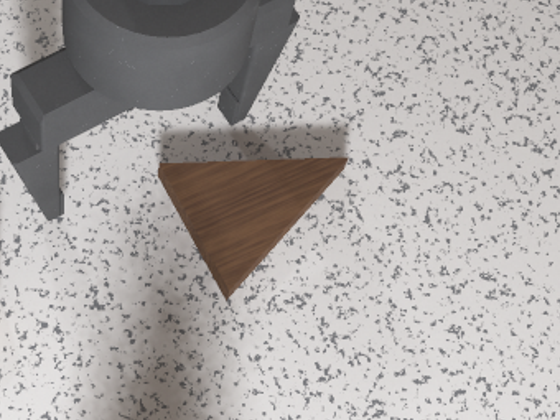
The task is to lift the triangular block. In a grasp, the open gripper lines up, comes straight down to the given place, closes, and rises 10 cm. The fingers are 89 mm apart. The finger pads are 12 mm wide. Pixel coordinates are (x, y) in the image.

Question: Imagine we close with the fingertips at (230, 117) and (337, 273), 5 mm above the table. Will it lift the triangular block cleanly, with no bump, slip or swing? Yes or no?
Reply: Yes
